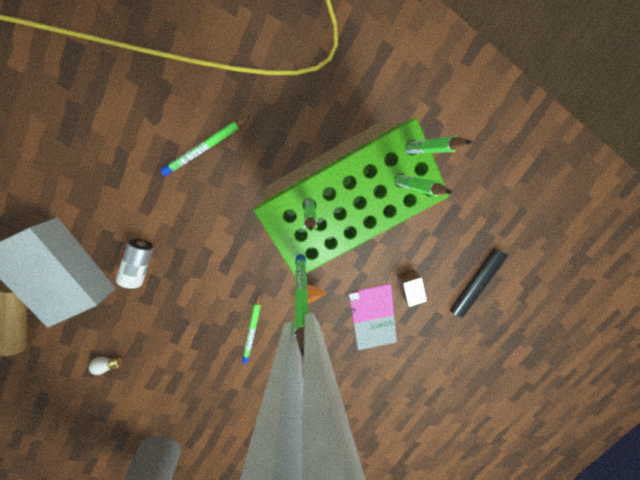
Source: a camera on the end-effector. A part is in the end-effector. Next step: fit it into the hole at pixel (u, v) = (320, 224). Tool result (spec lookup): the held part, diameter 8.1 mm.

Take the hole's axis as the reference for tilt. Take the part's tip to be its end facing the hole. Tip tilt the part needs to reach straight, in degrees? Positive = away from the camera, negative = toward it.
+3.4°
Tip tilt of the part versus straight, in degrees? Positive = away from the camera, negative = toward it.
-3.4°
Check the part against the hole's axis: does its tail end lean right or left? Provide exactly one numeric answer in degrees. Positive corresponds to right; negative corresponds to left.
1.4
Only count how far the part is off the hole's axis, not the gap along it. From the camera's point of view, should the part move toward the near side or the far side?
Toward the near side.
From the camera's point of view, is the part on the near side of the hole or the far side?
The far side.
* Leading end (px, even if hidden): [300, 258]
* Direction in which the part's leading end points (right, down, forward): [-0.08, -0.32, 0.94]
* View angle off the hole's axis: 12.8°
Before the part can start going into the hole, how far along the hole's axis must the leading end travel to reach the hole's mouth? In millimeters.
Unclear from nearly end-on: probably 0 to 21 mm. A look from the side would help.
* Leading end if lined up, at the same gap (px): [320, 224]
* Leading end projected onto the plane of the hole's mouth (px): [300, 257]
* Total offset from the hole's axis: 30.6 mm
